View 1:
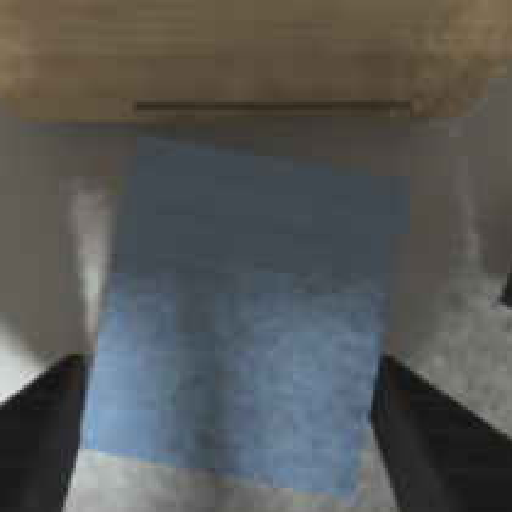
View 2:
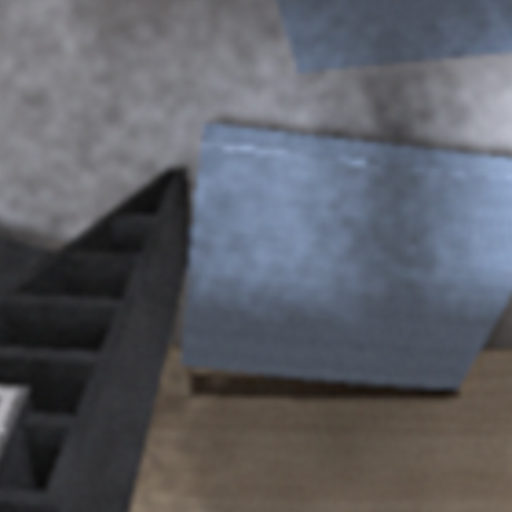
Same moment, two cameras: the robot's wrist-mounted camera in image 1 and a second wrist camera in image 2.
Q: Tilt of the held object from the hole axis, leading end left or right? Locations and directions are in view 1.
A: right
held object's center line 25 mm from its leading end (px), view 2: (343, 304)
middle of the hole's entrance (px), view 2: (322, 385)
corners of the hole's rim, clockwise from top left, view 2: (189, 371), (457, 374), (458, 396), (187, 393)
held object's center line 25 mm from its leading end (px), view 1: (250, 275)
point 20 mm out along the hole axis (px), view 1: (272, 200)
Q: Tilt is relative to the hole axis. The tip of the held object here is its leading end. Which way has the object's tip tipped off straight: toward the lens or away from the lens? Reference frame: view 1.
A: Toward the lens, by 7°.
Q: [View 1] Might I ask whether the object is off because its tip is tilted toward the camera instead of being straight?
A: Yes
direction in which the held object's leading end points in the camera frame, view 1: [0.18, -0.98, -0.01]
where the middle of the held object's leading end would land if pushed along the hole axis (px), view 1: (271, 106)
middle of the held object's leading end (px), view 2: (321, 370)
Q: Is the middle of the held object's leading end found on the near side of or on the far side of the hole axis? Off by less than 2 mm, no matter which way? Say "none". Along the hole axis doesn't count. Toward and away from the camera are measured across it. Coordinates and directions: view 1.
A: none
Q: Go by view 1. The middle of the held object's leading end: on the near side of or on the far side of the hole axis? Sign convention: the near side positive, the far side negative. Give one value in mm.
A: 0.8
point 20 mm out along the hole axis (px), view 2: (320, 350)
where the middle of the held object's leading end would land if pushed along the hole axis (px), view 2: (323, 388)
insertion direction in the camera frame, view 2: [0.02, 0.62, 0.78]
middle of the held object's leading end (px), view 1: (271, 157)
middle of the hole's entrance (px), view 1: (271, 108)
